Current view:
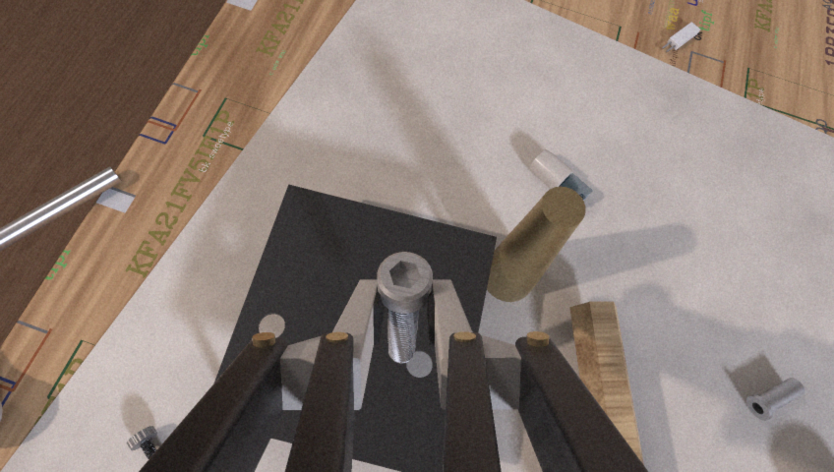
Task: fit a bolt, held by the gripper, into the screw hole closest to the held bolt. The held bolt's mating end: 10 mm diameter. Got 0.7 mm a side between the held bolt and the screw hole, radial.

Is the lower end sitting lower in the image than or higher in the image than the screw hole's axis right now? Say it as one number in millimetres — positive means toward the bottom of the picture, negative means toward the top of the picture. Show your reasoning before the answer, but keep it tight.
Lower end at (401, 351), screw hole at (419, 363)
Gap along the axis ≈ 30.3 mm
Pushed straight in, it lands at (397, 363)
Its miss has a component of 0.3 px toward the top of the picture
Scale that way ≈ 2.39 px/mm
Offset = 0.3 / 2.39 = 0.1 mm
Final answer: -0.1
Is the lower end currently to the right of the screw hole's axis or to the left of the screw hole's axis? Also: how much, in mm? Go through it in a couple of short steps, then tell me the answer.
Lower end at (401, 351), screw hole at (419, 363)
Gap along the axis ≈ 30.3 mm
Pushed straight in, it lands at (397, 363)
Its miss has a component of 22.1 px to the left
Scale that way ≈ 2.34 px/mm
Offset = 22.1 / 2.34 = 9.4 mm
Final answer: Left, 9.4 mm
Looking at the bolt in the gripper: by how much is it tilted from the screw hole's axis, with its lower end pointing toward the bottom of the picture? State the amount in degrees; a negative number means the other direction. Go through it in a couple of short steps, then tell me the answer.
Lower end at (401, 351)
50 mm back along its center line: (404, 292)
If it were straight, that would be at (411, 320)
The difference has a component of 29.1 px toward the top of the picture
At about 3.37 px/mm, that's 29.1 / 3.37 = 8.6 mm
Its back end leans asin(8.6 / 50) = 10° that way, so its lower end points toward the bottom of the picture
Final answer: +10
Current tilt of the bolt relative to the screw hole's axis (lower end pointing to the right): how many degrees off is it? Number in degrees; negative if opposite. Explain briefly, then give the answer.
Lower end at (401, 351)
50 mm back along its center line: (404, 292)
If it were straight, that would be at (411, 320)
The difference has a component of 7.5 px to the left
At about 3.44 px/mm, that's 7.5 / 3.44 = 2.2 mm
Its back end leans asin(2.2 / 50) = 3° that way, so its lower end points to the right
Final answer: +3
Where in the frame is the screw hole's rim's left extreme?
(406, 363)
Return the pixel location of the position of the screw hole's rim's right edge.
(432, 363)
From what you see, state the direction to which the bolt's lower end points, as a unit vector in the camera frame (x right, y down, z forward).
[-0.04, 0.53, 0.85]
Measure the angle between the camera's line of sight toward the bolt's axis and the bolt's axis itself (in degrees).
20°
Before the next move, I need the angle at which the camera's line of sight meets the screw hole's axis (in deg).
10°
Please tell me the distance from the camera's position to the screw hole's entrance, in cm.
23.4 cm
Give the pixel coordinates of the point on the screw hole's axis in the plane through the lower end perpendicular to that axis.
(426, 351)
